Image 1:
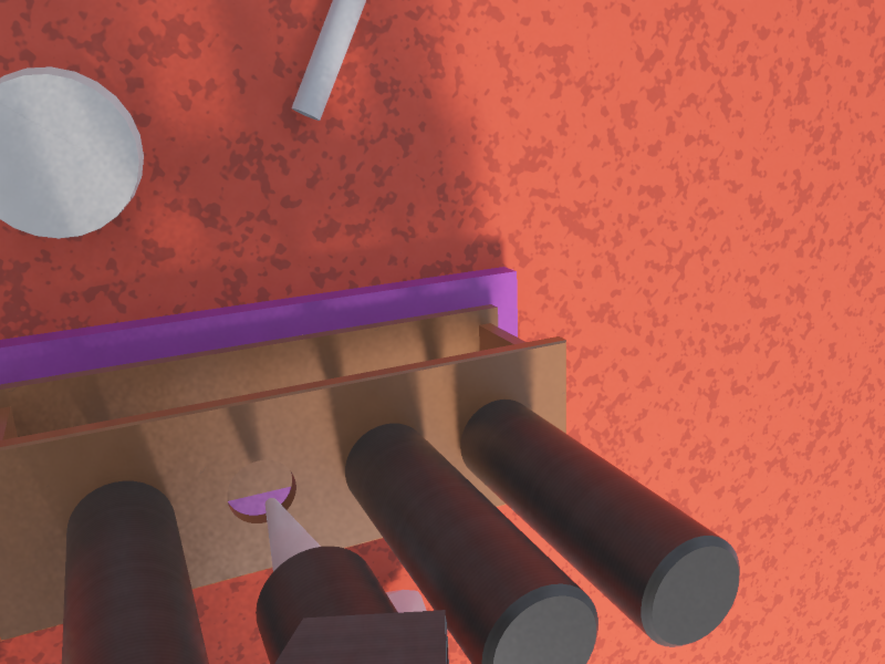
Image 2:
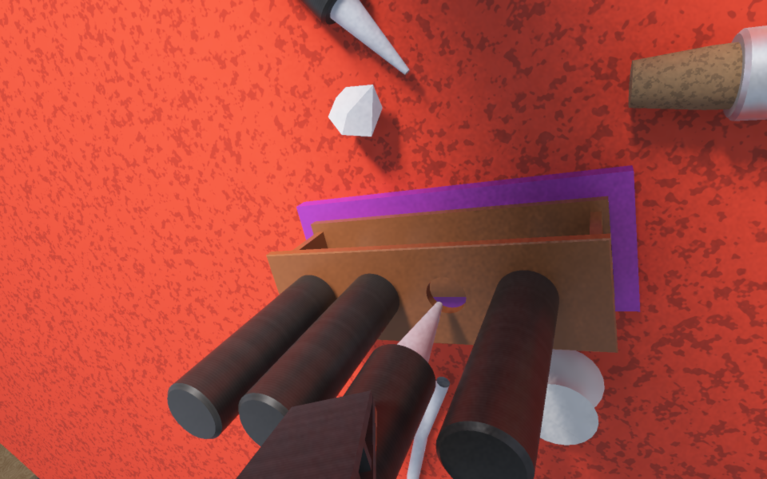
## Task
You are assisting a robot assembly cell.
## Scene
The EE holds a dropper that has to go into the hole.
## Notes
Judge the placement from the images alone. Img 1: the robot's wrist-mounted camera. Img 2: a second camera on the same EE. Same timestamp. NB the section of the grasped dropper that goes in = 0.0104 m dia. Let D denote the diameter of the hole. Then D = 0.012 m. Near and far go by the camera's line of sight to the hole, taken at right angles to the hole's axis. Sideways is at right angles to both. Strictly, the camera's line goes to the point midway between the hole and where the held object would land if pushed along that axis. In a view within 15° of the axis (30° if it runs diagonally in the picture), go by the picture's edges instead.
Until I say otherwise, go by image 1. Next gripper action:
It's lined up and straight, so slide it straight in.
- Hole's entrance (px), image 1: (262, 492)
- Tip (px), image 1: (271, 503)
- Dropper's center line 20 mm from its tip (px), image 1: (299, 562)
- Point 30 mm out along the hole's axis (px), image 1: (305, 583)
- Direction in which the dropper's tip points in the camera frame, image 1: [-0.39, -0.24, 0.89]
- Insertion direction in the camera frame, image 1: [-0.40, -0.25, 0.88]
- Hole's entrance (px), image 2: (445, 295)
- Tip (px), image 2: (439, 304)
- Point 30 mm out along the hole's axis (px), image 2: (410, 357)
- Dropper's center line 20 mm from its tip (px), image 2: (416, 346)
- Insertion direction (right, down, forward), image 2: [0.40, -0.38, 0.83]
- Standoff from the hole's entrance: 5 mm
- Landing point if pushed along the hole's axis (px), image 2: (444, 296)
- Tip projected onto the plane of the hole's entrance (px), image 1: (264, 490)

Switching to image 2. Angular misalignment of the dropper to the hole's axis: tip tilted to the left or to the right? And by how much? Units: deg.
0.6° left
